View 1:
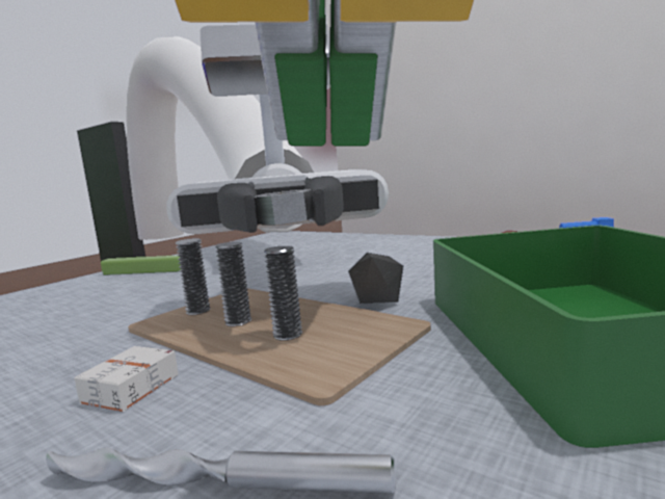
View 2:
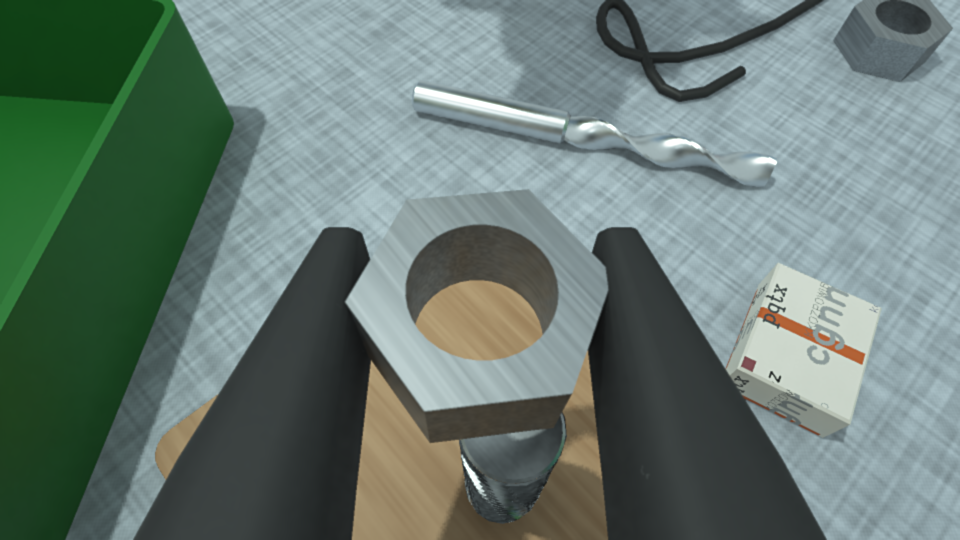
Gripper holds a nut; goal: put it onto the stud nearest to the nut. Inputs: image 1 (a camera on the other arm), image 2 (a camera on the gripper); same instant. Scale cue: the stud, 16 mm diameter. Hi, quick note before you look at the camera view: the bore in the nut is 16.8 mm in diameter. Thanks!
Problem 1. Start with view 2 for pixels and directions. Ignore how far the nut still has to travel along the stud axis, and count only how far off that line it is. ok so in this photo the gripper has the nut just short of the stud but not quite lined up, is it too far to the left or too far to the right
too far to the left

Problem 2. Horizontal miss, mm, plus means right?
-6 mm

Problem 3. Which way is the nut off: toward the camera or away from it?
Away from the camera, 7 mm.

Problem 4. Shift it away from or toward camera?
Toward

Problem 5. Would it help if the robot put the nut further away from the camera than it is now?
No

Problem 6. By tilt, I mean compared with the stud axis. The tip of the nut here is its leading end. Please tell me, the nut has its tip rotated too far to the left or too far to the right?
Too far to the left.
